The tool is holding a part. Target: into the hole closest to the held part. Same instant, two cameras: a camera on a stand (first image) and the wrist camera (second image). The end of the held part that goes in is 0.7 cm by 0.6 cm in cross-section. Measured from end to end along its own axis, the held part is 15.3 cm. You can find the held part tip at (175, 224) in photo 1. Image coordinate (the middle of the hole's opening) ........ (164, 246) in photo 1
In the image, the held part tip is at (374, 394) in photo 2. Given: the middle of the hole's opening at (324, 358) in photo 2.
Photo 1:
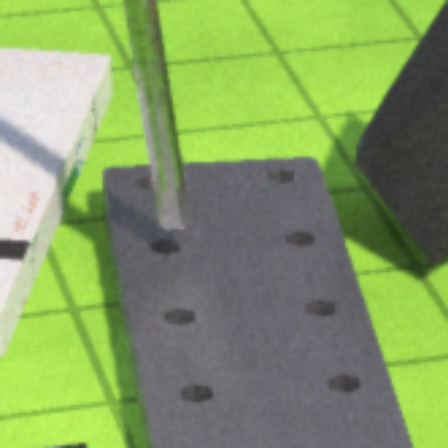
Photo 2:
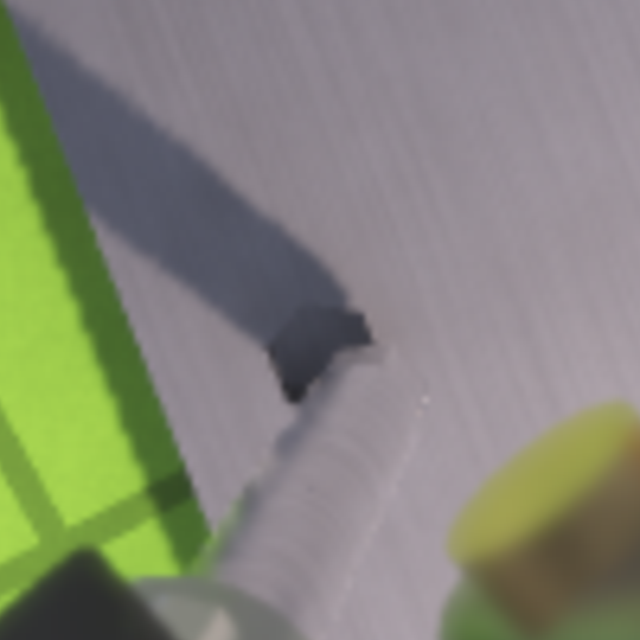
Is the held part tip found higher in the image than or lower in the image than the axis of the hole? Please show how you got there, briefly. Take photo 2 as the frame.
Tip at (374, 394), hole at (324, 358)
Gap along the axis ≈ 6.5 mm
Pushed straight in, it lands at (371, 379)
Its miss has a component of 20.8 px down in the image
Scale that way ≈ 15.98 px/mm
Offset = 20.8 / 15.98 = 1.3 mm
So: Lower
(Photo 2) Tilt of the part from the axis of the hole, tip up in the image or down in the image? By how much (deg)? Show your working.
Tip at (374, 394)
50 mm back along its center line: (281, 560)
If it were straight, that would be at (409, 541)
The difference has a component of 23.1 px down in the image
At about 20.4 px/mm, that's 23.1 / 20.4 = 1.1 mm
Its rear end leans asin(1.1 / 50) = 1° that way, so its tip points up in the image
So: 1° up
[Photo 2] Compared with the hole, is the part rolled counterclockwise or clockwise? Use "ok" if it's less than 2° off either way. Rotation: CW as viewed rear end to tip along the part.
Counterclockwise
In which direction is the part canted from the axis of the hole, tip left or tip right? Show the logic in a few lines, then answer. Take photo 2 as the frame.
Tip at (374, 394)
50 mm back along its center line: (281, 560)
If it were straight, that would be at (409, 541)
The difference has a component of 128.0 px left
At about 20.85 px/mm, that's 128.0 / 20.85 = 6.1 mm
Its rear end leans asin(6.1 / 50) = 7° that way, so its tip points right
So: Right
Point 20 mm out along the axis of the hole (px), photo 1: (163, 164)
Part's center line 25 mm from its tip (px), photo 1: (159, 119)
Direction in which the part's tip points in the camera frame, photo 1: [0.09, 0.82, 0.56]
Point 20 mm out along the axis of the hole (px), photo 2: (332, 404)
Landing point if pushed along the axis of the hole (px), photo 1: (176, 251)
